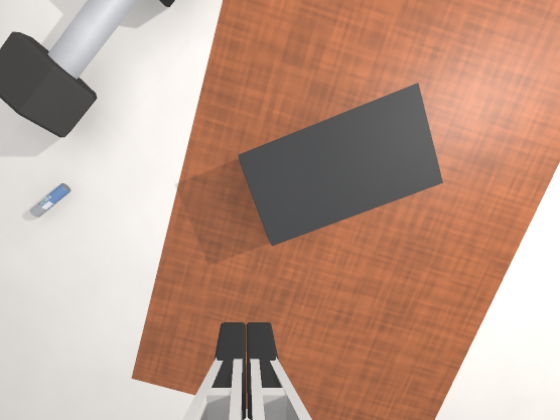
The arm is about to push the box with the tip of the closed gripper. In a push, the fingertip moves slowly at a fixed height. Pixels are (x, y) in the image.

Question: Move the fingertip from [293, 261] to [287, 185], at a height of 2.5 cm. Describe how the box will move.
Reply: It slides, and turns clockwise by about 25° (seen from above).
